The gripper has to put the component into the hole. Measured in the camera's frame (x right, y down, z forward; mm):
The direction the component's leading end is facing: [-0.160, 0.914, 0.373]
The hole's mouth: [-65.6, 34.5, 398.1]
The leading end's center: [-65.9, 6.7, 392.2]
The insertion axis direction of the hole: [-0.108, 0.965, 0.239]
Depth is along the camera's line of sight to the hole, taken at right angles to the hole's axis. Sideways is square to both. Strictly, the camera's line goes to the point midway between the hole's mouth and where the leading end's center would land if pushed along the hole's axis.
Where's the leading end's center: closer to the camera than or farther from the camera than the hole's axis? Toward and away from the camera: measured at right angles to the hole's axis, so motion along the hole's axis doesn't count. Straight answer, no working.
farther

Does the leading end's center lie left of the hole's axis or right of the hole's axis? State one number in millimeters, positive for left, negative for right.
3.2

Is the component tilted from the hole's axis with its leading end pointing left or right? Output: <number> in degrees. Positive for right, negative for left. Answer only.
-2

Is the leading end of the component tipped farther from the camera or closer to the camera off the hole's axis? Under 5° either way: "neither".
farther
